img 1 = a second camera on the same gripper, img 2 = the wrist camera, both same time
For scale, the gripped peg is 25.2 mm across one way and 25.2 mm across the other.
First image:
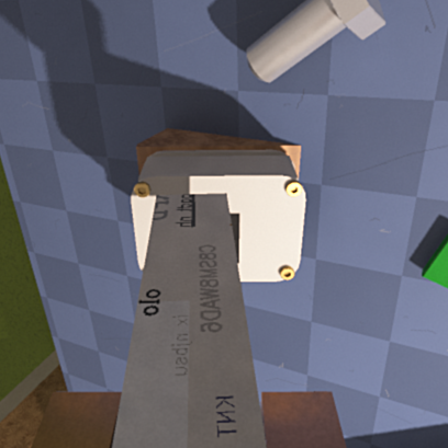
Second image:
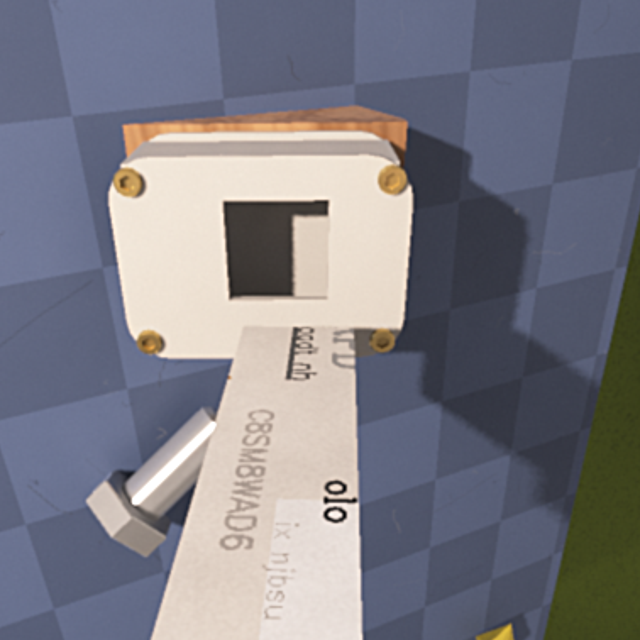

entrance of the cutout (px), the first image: (210, 239)
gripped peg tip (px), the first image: (193, 224)
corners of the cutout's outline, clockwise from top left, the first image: (179, 213), (240, 212), (239, 263), (182, 263)
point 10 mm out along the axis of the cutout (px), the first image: (209, 251)
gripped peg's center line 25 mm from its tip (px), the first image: (192, 261)
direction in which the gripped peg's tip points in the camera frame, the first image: [-0.05, -0.48, 0.87]
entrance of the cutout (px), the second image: (277, 252)
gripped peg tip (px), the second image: (298, 375)
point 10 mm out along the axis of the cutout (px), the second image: (275, 266)
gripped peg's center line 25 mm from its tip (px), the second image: (291, 434)
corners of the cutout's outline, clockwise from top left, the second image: (222, 201), (329, 200), (327, 299), (228, 300)
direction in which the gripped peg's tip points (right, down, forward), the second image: [0.06, -0.52, 0.85]
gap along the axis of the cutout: 25.6 mm
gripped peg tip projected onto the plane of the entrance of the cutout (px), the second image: (299, 328)
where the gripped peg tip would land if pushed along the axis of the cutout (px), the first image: (196, 195)

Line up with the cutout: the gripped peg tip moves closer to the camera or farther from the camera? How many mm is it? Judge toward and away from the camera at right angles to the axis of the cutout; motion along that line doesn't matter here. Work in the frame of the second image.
21.0 mm closer

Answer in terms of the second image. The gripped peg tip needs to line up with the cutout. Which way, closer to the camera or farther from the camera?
closer

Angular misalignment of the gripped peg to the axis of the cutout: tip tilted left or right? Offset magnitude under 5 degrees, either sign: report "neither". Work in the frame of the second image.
neither

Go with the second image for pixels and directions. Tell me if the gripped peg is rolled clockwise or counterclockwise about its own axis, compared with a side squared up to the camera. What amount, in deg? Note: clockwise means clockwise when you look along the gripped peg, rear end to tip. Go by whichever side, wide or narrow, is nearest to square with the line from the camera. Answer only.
6 degrees counterclockwise

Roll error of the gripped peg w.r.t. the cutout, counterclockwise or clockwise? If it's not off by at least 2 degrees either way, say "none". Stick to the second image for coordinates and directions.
none

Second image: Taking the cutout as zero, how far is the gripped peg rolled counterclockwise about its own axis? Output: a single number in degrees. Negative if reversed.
0

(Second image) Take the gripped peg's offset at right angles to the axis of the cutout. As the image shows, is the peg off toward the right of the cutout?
Yes

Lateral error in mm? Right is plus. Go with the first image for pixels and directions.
-7.4 mm
